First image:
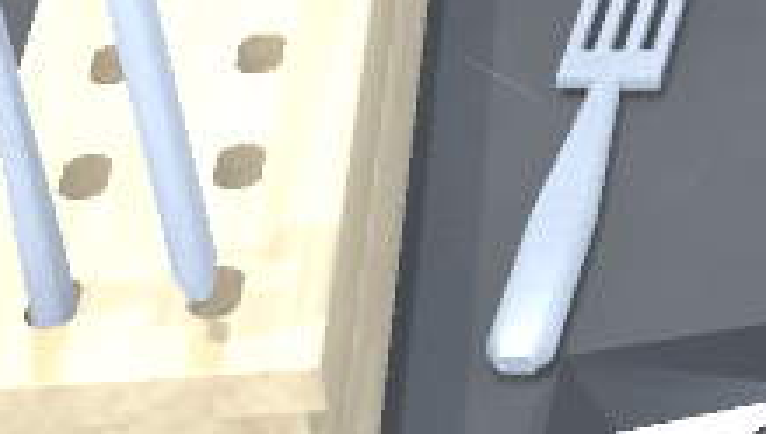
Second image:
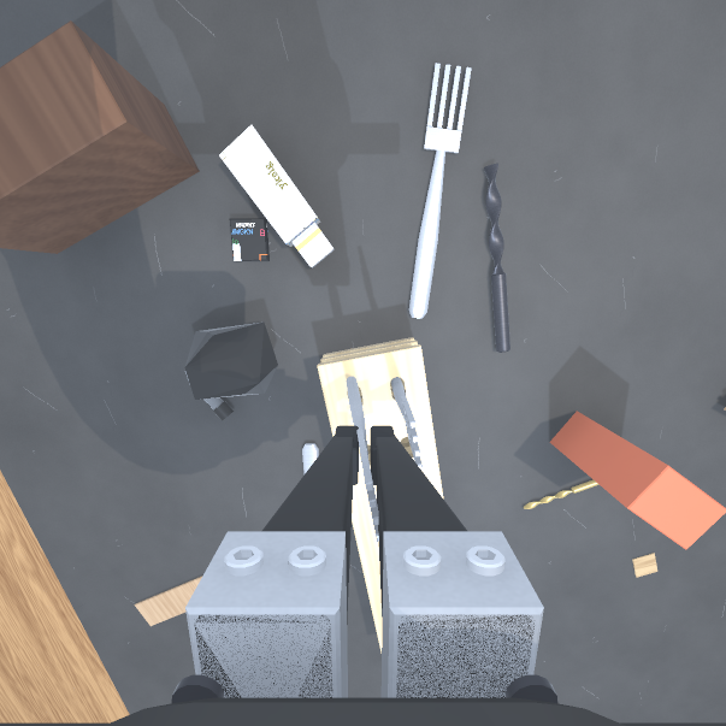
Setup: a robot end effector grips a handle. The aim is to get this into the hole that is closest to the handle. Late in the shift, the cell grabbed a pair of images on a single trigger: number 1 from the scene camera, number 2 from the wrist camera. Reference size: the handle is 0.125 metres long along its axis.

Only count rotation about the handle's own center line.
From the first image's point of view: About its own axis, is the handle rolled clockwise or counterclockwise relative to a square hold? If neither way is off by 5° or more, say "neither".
Counterclockwise
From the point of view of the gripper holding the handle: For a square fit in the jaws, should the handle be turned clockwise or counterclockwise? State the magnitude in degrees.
10° clockwise
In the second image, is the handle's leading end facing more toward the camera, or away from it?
Away
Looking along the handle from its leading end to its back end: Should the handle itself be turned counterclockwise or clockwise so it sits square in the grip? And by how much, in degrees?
10° counterclockwise
